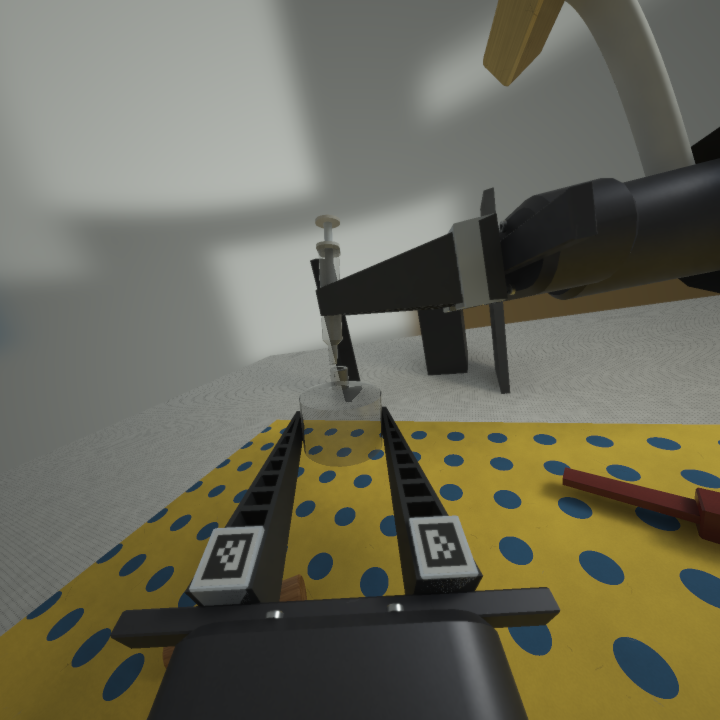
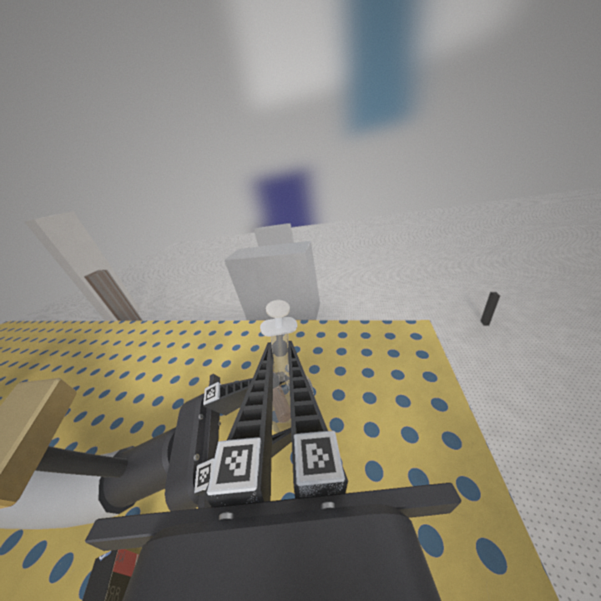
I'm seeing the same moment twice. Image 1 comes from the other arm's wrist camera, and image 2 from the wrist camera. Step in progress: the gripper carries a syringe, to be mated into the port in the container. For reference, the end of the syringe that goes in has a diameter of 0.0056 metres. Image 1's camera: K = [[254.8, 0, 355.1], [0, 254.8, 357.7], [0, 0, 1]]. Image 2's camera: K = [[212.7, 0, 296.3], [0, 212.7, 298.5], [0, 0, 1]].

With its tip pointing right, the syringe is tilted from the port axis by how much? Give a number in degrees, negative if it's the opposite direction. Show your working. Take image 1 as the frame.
Tip at (333, 364)
50 mm back along its center line: (329, 275)
If it were straight, that would be at (327, 273)
The difference has a component of 2.3 px right
At about 1.83 px/mm, that's 2.3 / 1.83 = 1.3 mm
Its rear end leans asin(1.3 / 50) = 1° that way, so its tip points left
=> -1
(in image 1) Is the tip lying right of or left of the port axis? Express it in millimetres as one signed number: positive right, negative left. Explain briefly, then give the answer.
Tip at (333, 364), port at (338, 368)
Gap along the axis ≈ 2.5 mm
Pushed straight in, it lands at (333, 368)
Its miss has a component of 5.3 px left
Scale that way ≈ 1.74 px/mm
Offset = 5.3 / 1.74 = 3.0 mm
=> -3.0
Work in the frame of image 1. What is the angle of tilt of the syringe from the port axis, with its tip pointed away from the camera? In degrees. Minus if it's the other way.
-7
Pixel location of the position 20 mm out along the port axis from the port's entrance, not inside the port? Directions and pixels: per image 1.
(336, 333)
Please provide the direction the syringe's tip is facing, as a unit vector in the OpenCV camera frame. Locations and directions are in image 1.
[0.03, 1.00, 0.08]
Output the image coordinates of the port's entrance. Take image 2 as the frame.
(282, 384)
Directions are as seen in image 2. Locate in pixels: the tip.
(281, 378)
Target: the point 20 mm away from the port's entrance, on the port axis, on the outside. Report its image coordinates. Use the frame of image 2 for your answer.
(278, 371)
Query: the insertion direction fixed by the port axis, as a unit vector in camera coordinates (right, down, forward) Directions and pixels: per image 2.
[0.11, 0.75, 0.65]
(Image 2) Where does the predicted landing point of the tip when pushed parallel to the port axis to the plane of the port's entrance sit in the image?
(282, 380)
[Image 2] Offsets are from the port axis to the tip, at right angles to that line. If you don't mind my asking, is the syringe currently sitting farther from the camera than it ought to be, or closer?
farther
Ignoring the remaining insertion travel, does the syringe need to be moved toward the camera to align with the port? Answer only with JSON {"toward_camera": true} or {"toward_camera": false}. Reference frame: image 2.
{"toward_camera": true}
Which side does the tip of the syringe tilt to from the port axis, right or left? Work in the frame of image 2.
Left
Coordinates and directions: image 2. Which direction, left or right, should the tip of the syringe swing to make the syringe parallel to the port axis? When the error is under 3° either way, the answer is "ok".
Right
